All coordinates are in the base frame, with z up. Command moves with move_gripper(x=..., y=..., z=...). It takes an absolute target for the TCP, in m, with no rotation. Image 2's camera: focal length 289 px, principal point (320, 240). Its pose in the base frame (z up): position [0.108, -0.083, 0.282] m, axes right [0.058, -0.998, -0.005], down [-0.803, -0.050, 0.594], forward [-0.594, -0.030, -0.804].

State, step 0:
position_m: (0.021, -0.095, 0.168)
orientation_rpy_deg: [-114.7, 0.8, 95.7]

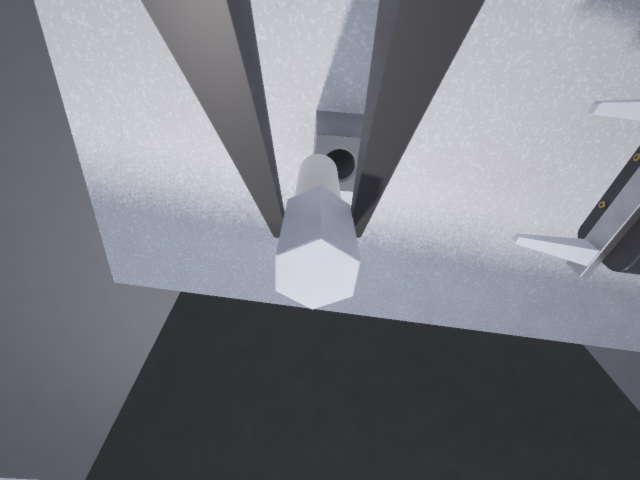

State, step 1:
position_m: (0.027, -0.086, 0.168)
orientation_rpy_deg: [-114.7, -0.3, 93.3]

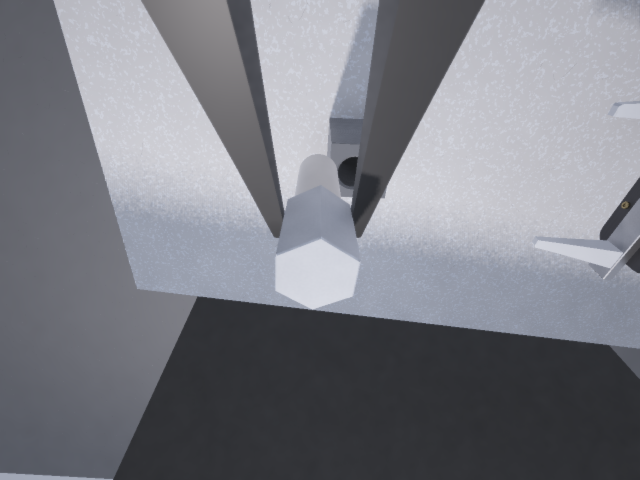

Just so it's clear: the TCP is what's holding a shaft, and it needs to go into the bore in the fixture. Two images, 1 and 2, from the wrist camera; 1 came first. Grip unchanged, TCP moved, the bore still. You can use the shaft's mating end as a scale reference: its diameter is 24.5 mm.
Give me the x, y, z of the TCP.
(0.027, -0.086, 0.168)
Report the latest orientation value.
[-114.7, -0.3, 93.3]
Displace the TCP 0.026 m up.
move_gripper(x=0.027, y=-0.086, z=0.194)
